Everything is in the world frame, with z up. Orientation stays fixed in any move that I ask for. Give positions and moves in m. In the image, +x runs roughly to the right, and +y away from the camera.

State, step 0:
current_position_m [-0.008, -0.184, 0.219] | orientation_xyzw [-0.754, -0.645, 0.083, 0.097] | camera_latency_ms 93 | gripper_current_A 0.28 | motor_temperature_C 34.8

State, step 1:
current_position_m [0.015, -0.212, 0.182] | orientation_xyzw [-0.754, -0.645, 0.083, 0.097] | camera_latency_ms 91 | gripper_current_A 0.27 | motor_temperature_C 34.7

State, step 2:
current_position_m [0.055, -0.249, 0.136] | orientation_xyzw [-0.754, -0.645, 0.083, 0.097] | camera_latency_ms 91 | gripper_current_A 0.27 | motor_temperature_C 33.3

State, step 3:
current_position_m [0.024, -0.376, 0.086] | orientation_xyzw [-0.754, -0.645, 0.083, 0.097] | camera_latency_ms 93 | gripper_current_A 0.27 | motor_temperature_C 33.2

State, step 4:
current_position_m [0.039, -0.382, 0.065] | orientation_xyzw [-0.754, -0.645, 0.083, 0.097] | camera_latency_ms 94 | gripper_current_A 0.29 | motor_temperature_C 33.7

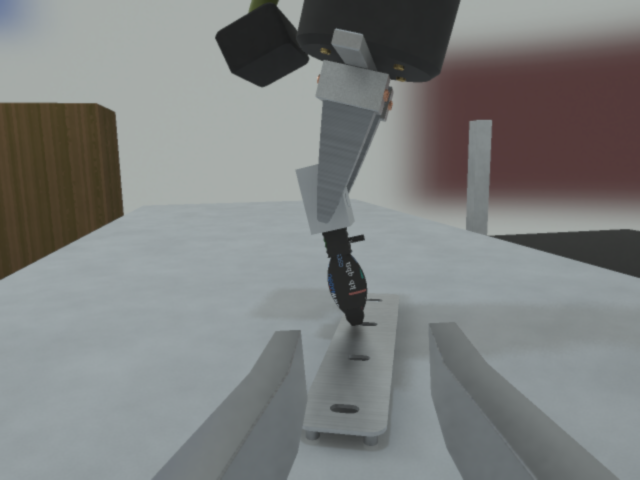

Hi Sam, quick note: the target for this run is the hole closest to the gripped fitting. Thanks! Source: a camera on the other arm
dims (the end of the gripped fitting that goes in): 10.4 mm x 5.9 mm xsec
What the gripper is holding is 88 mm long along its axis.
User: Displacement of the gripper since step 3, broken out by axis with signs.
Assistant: [0.015, -0.006, -0.021]
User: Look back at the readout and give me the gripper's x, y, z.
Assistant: [0.039, -0.382, 0.065]
